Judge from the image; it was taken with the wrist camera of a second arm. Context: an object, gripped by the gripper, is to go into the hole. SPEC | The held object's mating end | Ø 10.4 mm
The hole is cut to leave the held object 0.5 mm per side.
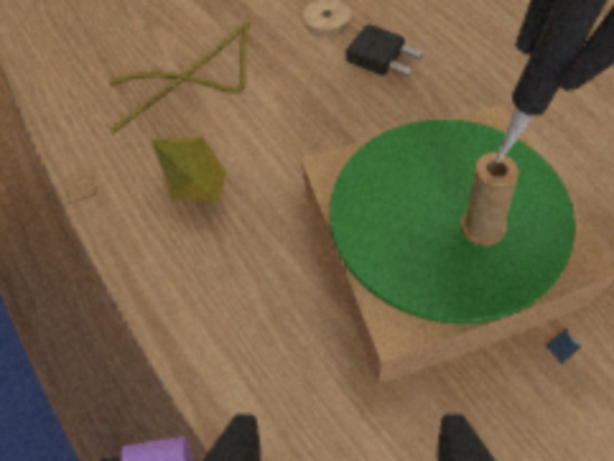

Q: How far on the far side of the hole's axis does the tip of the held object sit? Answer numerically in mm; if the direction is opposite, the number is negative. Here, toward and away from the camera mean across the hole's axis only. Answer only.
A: -1
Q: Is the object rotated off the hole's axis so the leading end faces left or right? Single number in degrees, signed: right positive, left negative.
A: -9.2
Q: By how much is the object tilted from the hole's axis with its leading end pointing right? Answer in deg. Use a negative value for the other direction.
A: -9.2
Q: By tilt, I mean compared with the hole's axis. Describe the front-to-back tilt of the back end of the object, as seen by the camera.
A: Leaning toward the camera
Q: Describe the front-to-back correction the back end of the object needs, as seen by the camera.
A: Leaning away from the camera
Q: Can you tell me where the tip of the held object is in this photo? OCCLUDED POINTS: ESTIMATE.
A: (497, 161)
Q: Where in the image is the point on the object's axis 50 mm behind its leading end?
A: (530, 99)
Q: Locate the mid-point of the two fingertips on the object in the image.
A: (545, 68)
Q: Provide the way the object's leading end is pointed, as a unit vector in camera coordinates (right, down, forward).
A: [-0.07, 0.38, 0.92]
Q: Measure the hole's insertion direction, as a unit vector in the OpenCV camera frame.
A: [0.05, 0.52, 0.85]
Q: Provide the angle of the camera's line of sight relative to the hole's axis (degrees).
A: 42.1°
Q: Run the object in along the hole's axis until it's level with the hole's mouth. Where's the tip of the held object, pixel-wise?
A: (495, 169)
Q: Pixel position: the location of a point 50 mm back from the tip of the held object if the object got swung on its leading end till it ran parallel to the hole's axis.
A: (514, 86)
